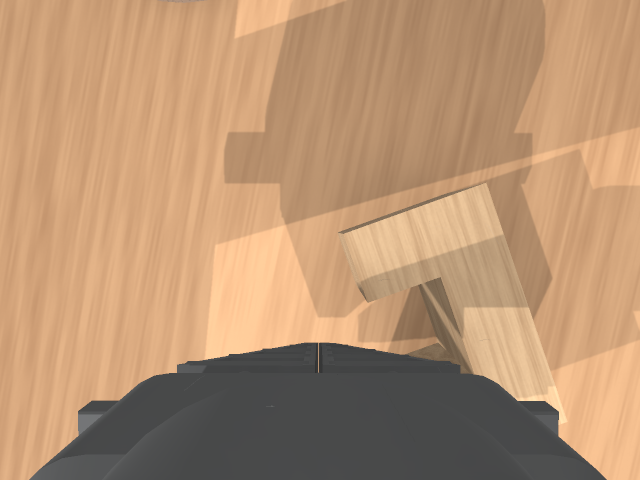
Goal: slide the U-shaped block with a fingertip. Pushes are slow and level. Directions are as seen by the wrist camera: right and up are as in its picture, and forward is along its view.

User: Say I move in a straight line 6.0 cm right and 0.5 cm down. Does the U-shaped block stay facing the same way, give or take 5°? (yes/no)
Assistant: no
